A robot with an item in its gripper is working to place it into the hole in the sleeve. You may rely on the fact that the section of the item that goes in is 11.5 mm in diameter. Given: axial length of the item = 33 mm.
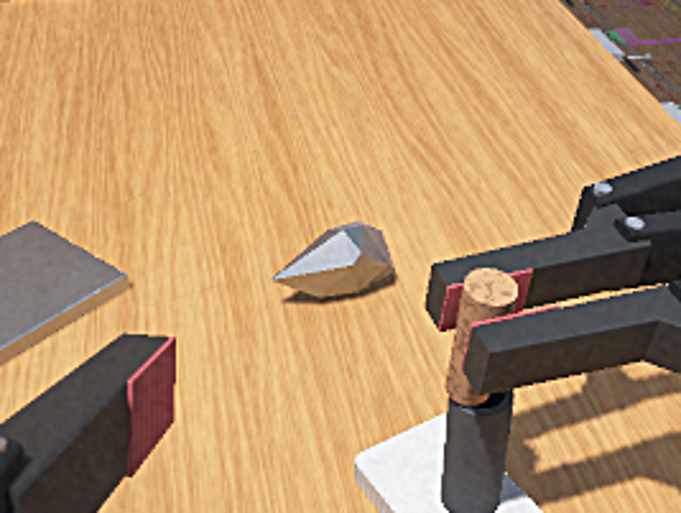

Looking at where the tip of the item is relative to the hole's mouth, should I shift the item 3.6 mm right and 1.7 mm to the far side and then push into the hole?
No. Swing the item's top 5.3° left and 3.5° to the far side, pivoting on its bottom. Then make that move, and slide it straight in.
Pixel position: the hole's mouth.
(481, 390)
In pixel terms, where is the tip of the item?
(467, 388)
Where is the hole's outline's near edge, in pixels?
(480, 408)
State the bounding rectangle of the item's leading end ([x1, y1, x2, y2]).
[445, 371, 489, 405]
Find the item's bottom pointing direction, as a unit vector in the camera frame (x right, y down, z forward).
[-0.13, 0.77, 0.63]
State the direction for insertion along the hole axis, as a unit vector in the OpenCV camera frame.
[-0.04, 0.82, 0.57]
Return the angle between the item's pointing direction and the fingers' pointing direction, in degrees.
90.0°
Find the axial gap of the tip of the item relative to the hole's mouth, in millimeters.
1.9 mm
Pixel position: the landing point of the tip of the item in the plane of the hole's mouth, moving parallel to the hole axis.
(466, 393)
